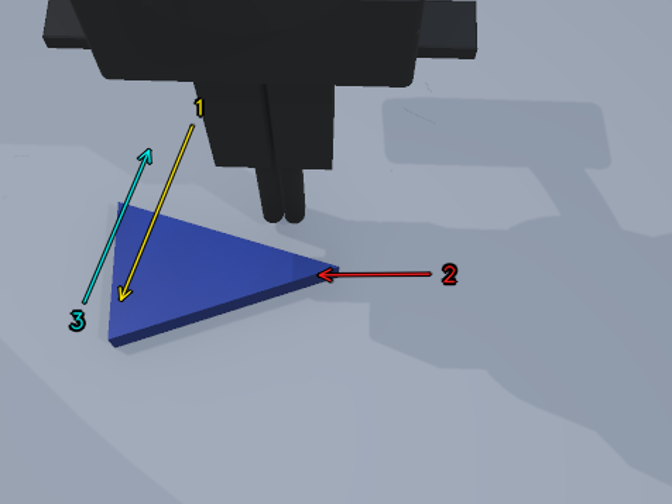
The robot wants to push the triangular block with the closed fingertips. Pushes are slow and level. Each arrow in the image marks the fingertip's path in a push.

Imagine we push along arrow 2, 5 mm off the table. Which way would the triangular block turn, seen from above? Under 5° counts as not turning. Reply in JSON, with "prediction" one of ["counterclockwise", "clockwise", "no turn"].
{"prediction": "no turn"}
